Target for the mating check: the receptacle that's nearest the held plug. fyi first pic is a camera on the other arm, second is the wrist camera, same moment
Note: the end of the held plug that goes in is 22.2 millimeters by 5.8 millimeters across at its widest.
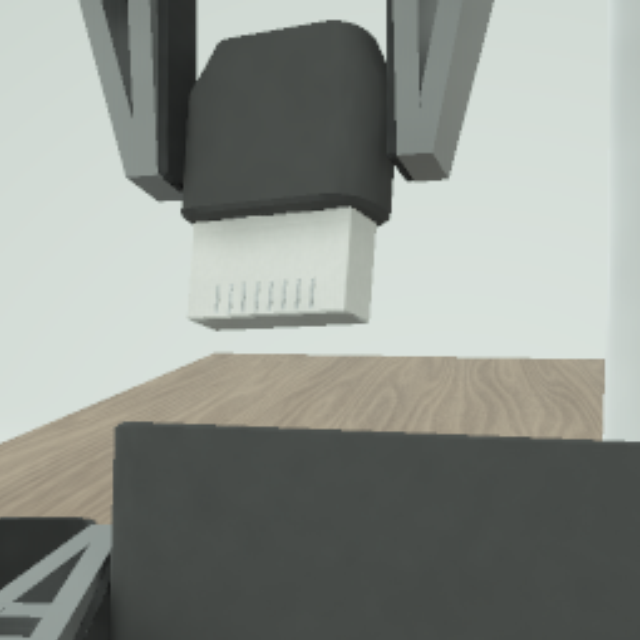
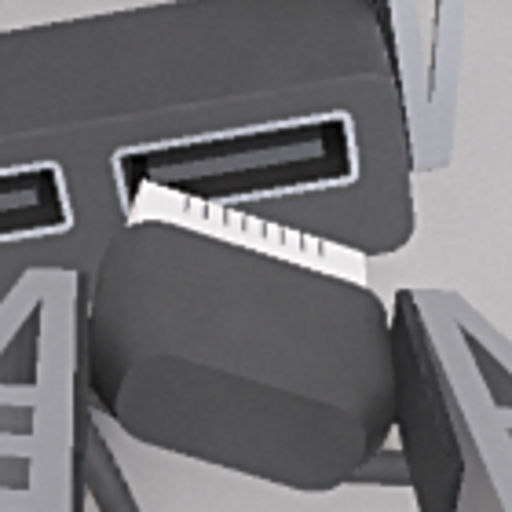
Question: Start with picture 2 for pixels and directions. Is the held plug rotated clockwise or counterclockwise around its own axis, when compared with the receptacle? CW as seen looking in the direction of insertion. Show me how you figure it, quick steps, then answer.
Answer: Across its leading end, its midline runs from [133, 206] to [352, 277]
Matched to the receptacle, that would run from [129, 259] to [359, 225]
So it's rolled about 29° clockwise
So: clockwise
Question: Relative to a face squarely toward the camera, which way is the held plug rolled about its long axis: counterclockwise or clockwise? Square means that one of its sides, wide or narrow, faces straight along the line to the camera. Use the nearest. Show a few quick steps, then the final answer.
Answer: Across its leading end, its midline runs from [133, 206] to [352, 277]
Square to the camera, that would run from [127, 240] to [360, 244]
So it's rolled about 19° clockwise
So: clockwise
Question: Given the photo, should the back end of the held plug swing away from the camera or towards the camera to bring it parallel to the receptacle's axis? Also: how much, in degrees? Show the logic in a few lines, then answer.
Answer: Leading end at [243, 242]
30 mm back along its center line: [241, 408]
If it were straight, that would be at [256, 406]
The difference has a component of 1.2 px away from the camera
At about 10.51 px/mm, that's 1.2 / 10.51 = 0.1 mm
Its back end leans asin(0.1 / 30) = 0° that way
So: 0 degrees
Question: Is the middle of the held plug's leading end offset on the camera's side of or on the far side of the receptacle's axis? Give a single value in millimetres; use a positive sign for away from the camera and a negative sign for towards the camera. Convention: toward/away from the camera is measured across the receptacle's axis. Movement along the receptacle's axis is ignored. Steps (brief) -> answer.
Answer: Picture 2: leading end at [243, 242], receptacle at [236, 165]
Picture 1: leading end at [276, 321], receptacle at [271, 435]
Let g be the gap along the axis, d the offset away from picture 2's camera, and s the offset to the right in picture 2
s ≈ 0.2 mm
In picture 2 it looks 7.2 mm out along the axis: 0.4 g + 0.92 d = 7.2
In picture 1 it looks 13.3 mm out along the axis: 0.99 g - 0.13 d - 0.03 s = 13.3
Solving: g = 13.7 mm, d = 1.9 mm
So: 1.9
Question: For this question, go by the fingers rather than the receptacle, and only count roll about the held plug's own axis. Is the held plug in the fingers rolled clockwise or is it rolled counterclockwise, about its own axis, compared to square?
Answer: clockwise
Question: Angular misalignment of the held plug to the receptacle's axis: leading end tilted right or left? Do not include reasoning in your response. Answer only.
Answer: right
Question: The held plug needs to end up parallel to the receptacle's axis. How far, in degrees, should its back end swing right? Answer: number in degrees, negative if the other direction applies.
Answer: 2
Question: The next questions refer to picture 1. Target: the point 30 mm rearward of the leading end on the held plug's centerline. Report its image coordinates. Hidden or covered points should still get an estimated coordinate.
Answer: [294, 67]
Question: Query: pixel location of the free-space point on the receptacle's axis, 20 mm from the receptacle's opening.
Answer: [277, 264]
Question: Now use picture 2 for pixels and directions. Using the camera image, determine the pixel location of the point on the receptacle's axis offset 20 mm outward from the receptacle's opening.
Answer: [242, 254]
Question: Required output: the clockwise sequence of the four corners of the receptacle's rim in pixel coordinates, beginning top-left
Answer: [118, 155], [344, 117], [352, 176], [131, 213]
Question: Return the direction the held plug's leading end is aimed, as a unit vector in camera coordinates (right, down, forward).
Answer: [0.02, -0.55, 0.84]
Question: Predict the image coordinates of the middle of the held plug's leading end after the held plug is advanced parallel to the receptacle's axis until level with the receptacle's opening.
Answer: [239, 182]
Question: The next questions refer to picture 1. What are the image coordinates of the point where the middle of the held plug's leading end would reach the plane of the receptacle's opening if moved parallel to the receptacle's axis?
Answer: [273, 437]
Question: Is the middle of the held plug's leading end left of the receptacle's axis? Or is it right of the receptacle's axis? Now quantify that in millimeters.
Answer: right, 0.2 mm
